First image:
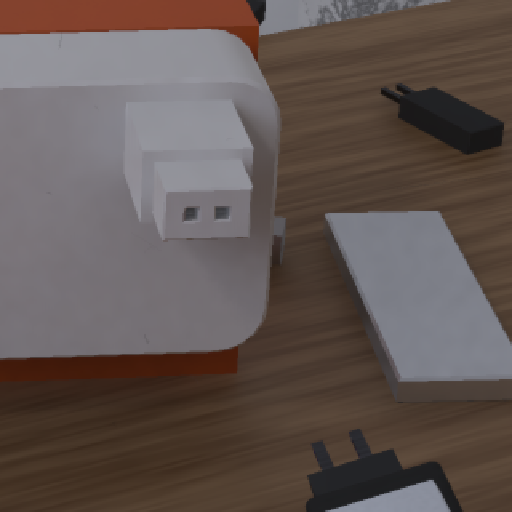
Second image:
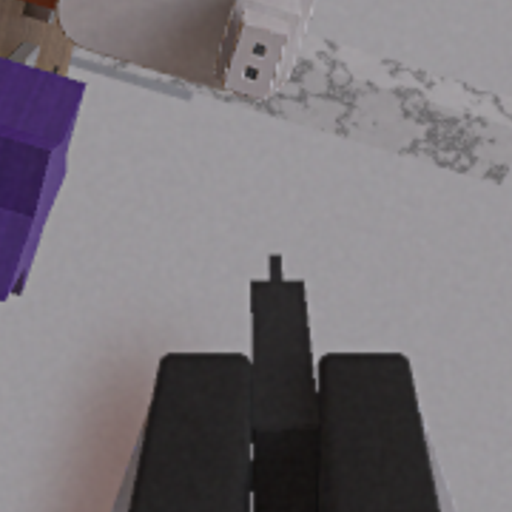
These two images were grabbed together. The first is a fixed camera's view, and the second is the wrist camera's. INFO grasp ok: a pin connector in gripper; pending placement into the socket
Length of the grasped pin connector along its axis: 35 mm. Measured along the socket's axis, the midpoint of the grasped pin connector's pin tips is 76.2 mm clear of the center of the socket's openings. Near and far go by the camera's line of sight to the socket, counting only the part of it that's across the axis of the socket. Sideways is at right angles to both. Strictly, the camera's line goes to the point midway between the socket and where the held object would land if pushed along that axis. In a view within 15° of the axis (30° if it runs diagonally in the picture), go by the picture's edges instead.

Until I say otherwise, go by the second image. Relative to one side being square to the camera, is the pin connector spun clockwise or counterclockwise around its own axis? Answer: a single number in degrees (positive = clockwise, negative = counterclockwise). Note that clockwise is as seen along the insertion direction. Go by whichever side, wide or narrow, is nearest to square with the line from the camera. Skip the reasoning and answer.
3
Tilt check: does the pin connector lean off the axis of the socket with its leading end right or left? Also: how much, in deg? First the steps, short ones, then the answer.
Leading end at (274, 278)
30 mm back along its center line: (284, 440)
If it were straight, that would be at (271, 436)
The difference has a component of 12.6 px right
At about 10.43 px/mm, that's 12.6 / 10.43 = 1.2 mm
Its rear end leans asin(1.2 / 30) = 2° that way, so its leading end points left
So: 2° left
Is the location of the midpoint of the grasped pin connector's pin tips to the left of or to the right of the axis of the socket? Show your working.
Leading end at (274, 278), socket at (254, 62)
Gap along the axis ≈ 76.2 mm
Pushed straight in, it lands at (278, 85)
Its miss has a component of 25.3 px right
Scale that way ≈ 5.06 px/mm
Offset = 25.3 / 5.06 = 5.0 mm
So: right
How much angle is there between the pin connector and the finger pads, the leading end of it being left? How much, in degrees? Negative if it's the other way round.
2
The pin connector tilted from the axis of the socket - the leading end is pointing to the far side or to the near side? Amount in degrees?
1° to the near side
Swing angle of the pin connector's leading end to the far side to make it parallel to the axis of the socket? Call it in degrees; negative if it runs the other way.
1
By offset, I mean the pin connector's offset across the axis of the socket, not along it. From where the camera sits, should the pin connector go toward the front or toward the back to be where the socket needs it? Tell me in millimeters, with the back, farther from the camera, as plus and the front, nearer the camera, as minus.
-4.5 mm
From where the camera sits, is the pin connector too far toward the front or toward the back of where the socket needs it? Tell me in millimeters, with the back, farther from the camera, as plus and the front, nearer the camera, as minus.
+4.5 mm
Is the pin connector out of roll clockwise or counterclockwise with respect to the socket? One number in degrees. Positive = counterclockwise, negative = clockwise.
18
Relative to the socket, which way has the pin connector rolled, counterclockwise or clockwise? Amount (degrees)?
18° counterclockwise
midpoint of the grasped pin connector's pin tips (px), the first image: (336, 440)
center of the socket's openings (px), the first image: (207, 214)
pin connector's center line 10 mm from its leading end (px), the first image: (355, 481)
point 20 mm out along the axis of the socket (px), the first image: (230, 273)
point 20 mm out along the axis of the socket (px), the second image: (251, 95)
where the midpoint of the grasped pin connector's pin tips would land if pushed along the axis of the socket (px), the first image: (228, 181)
